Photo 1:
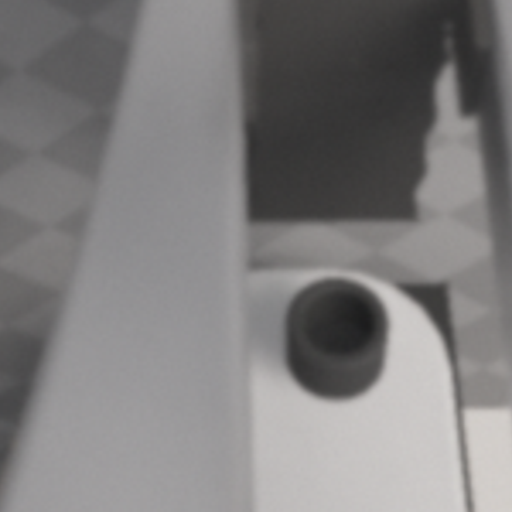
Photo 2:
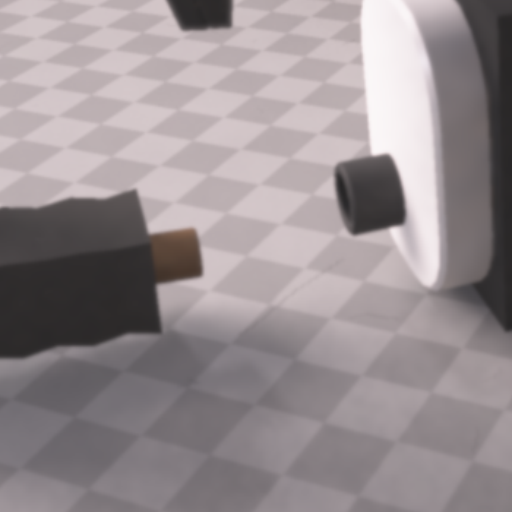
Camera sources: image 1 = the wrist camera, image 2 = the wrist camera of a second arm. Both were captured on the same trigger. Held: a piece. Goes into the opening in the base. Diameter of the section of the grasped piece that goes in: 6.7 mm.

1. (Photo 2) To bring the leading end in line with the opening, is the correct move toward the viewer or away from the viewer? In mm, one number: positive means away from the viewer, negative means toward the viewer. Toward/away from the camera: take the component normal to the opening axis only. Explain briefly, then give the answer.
Photo 2: leading end at [198, 252], opening at [343, 199]
Photo 1: leading end at [324, 189], opening at [338, 320]
Let g be the gap along the axis, d the offset away from photo 2's camera, and s the offset downward in photo 2
s ≈ 2.8 mm
In photo 2 it looks 19.9 mm out along the axis: 0.98 g + 0.19 d = 19.9
In photo 1 it looks -2.2 mm across the axis (right is positive): 0.79 d - 0.62 s = -2.2
Solving: g = 20.4 mm, d = -0.6 mm
So: 0.6
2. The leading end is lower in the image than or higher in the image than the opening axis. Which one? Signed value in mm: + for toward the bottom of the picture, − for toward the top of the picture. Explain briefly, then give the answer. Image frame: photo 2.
Leading end at [198, 252], opening at [343, 199]
Gap along the axis ≈ 20.4 mm
Pushed straight in, it lands at [348, 219]
Its miss has a component of 20.5 px toward the bottom of the picture
Scale that way ≈ 7.31 px/mm
Offset = 20.5 / 7.31 = 2.8 mm
So: 2.8
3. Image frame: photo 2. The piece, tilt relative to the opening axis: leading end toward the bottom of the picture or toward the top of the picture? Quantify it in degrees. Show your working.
Leading end at [198, 252]
20 mm back along its center line: [37, 277]
If it were straight, that would be at [39, 286]
The difference has a component of 9.4 px toward the top of the picture
At about 7.93 px/mm, that's 9.4 / 7.93 = 1.2 mm
Its back end leans asin(1.2 / 20) = 3° that way, so its leading end points toward the bottom of the picture
So: Down, 3 deg
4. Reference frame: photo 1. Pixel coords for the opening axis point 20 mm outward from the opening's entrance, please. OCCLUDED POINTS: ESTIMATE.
[346, 211]
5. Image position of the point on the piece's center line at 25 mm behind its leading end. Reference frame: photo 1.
[340, 34]
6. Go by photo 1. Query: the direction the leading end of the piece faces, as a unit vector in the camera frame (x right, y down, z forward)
[0.01, 0.59, 0.81]
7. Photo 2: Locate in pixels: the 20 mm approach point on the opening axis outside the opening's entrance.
[196, 230]
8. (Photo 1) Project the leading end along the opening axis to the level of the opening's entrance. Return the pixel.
[317, 301]
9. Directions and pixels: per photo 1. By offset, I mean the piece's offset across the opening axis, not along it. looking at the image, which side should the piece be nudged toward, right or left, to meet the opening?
right
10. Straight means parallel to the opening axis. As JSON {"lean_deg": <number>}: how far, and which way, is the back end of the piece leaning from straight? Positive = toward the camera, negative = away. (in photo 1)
{"lean_deg": 3}
